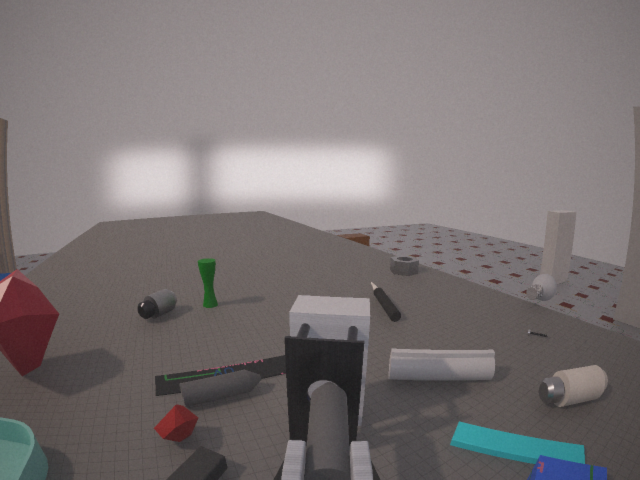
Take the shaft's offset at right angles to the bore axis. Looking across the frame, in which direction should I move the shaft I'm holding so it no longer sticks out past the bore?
To the left.
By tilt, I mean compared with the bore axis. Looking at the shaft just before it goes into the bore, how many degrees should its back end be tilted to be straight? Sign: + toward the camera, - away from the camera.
+3°
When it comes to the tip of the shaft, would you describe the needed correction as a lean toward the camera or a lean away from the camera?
Away
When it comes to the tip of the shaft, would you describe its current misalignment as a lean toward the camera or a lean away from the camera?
Toward
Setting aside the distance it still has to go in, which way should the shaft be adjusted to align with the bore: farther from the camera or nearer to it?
Farther
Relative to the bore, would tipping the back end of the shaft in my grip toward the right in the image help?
No
